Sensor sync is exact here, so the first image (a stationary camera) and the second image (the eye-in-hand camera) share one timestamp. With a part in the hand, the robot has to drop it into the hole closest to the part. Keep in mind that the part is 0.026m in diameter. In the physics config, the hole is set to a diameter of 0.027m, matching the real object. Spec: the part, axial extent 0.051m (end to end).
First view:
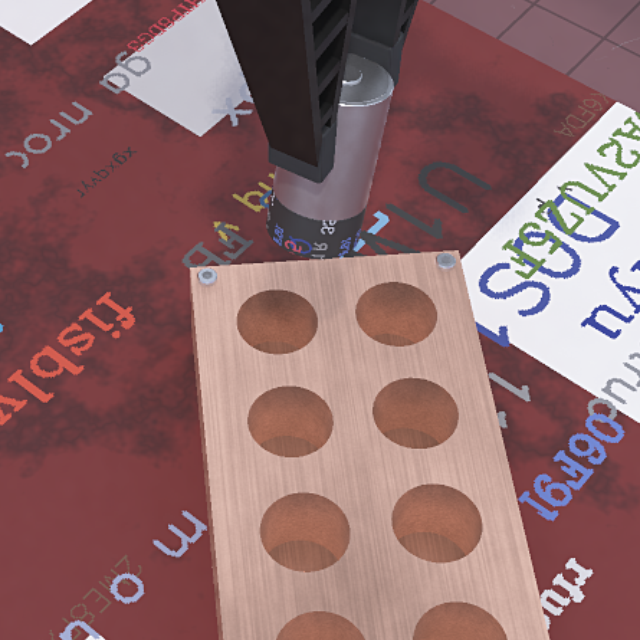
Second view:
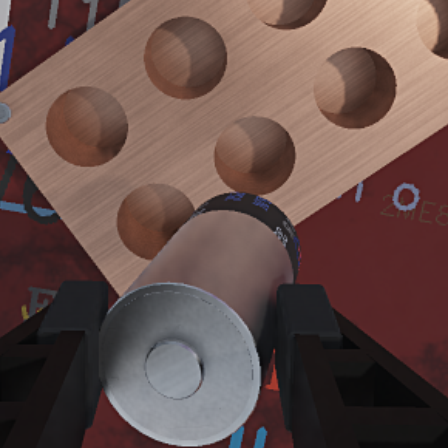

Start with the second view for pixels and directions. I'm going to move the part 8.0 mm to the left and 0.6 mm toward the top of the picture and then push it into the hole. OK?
No. That move goes the wrong way. Tilt the part's tail end 14° to the right, pivoting on its tip. Move the part 8.0 mm to the right and 0.6 mm toward the top of the picture. Then push it straight in.
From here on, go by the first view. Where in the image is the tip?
[312, 230]
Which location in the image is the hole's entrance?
[290, 421]
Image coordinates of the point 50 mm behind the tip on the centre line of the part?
[343, 76]
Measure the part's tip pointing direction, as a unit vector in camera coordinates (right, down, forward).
[-0.10, 0.77, 0.63]
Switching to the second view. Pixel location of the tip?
[240, 250]
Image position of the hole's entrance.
[254, 156]
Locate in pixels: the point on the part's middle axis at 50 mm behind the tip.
[175, 366]
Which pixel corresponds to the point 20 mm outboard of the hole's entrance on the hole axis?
[258, 172]
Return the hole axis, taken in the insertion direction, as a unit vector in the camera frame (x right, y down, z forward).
[0.00, -0.14, 0.99]
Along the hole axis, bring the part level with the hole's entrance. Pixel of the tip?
[230, 158]
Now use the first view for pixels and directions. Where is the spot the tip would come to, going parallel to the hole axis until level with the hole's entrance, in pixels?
[300, 402]
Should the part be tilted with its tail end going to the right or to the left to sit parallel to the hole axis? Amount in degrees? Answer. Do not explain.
Left, 6°
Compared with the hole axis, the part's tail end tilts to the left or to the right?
Right
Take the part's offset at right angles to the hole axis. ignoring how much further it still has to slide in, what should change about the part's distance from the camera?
make it closer
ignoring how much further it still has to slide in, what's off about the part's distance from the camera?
it's too far
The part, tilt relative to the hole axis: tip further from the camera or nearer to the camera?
Nearer
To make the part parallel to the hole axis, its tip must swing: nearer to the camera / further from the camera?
Further
